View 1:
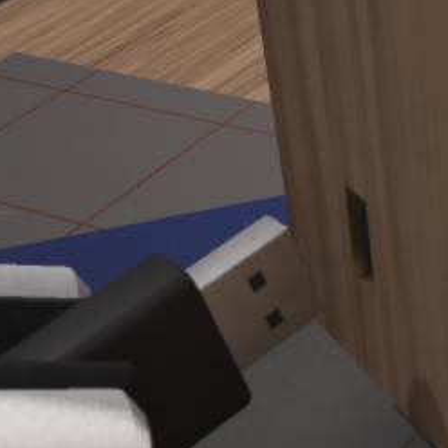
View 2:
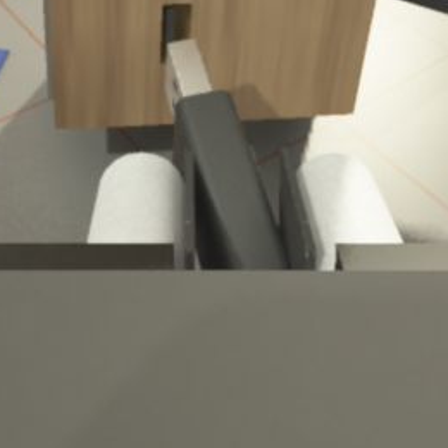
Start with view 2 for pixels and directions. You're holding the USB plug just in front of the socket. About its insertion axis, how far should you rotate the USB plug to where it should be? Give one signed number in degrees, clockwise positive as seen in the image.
+3°

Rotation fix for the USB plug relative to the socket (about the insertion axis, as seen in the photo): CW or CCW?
CW

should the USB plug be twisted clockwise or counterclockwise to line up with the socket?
clockwise

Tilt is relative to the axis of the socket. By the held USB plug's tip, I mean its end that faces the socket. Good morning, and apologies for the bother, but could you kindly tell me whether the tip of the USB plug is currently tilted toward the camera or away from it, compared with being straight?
Toward

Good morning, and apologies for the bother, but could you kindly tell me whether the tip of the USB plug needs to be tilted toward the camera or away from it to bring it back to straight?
Away

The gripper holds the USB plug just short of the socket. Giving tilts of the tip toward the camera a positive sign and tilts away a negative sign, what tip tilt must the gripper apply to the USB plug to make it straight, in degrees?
-14°

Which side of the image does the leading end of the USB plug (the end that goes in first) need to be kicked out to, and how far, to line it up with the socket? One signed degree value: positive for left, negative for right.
-6°
